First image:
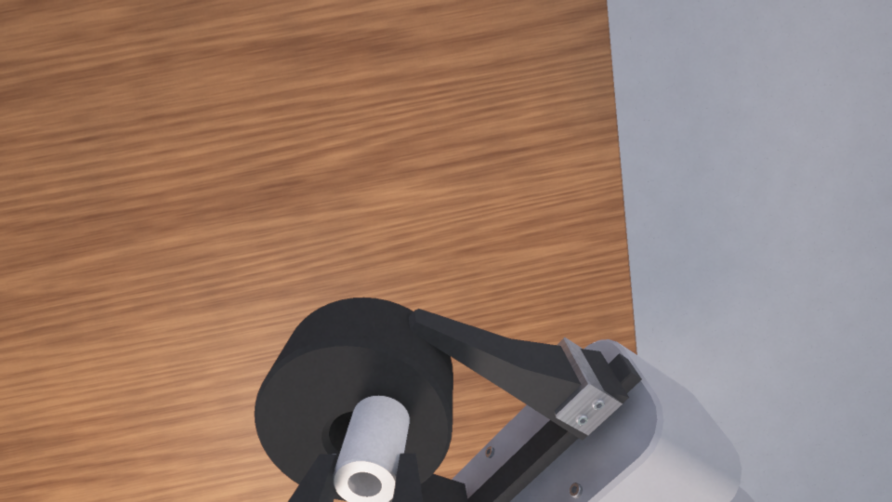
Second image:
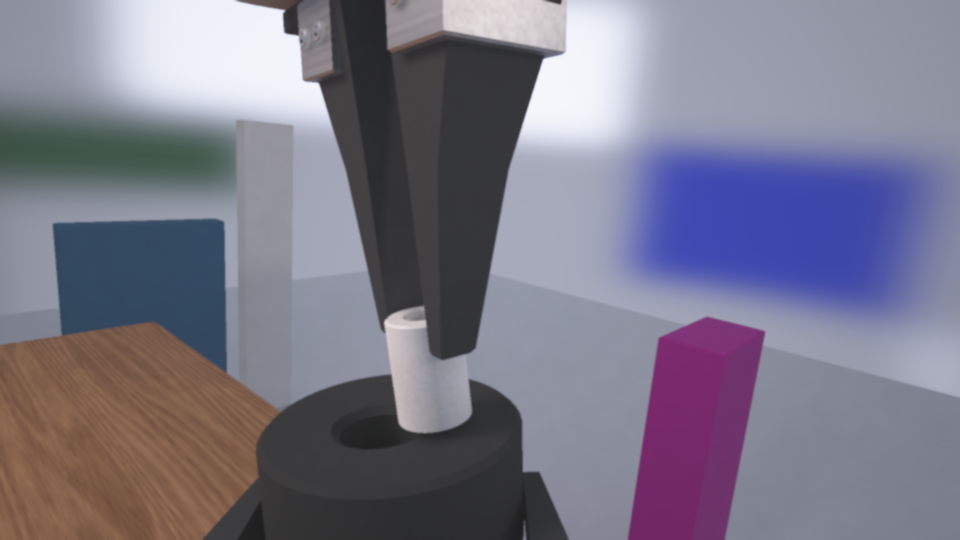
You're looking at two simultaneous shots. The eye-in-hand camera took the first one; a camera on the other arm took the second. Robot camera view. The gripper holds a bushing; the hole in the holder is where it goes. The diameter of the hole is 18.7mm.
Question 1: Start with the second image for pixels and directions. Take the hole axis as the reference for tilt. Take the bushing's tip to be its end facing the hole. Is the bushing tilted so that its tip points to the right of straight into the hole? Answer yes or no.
yes
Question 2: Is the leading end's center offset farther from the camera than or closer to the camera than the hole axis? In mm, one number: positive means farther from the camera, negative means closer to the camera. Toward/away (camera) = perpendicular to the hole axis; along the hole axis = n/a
-2.3
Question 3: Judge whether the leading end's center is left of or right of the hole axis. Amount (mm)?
Right, 12.6 mm
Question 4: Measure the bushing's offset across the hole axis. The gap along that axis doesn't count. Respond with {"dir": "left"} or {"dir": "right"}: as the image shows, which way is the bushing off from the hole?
{"dir": "right"}
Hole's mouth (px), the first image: (357, 439)
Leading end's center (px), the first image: (381, 418)
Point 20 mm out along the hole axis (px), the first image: (344, 491)
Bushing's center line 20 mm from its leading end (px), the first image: (367, 472)
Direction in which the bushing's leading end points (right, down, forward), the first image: [0.05, -0.41, 0.91]
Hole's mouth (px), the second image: (380, 425)
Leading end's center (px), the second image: (435, 414)
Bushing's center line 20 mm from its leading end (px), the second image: (424, 331)
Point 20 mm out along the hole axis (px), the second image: (374, 342)
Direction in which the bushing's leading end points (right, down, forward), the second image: [0.10, 0.98, 0.19]
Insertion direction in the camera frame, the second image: [0.03, 0.98, 0.19]
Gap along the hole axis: 2.3 mm
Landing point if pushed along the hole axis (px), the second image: (435, 424)
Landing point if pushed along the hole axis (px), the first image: (382, 413)
